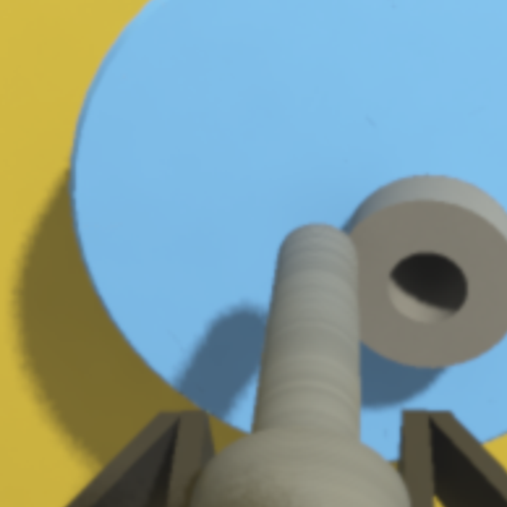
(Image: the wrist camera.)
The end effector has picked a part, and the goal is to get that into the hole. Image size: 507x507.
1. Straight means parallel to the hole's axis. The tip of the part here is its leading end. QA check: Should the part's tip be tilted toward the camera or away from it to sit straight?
The tip should be tilted 3.5° toward the camera.
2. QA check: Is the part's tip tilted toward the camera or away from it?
The tip is tilted 3.5° away from the camera.
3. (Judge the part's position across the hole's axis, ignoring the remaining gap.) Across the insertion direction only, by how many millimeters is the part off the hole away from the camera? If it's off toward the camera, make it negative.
-1.8 mm
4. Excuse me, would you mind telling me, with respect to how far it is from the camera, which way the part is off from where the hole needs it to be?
Too near the camera
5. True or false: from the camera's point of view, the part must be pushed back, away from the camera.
True
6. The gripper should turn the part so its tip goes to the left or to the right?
So the tip goes to the right.
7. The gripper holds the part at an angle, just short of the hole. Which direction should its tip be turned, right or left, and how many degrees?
Right, 7.1 degrees
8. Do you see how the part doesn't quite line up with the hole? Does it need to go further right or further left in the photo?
It needs to go further right.
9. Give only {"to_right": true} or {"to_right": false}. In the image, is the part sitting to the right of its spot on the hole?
{"to_right": false}
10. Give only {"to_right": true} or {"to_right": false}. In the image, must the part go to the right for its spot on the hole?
{"to_right": true}
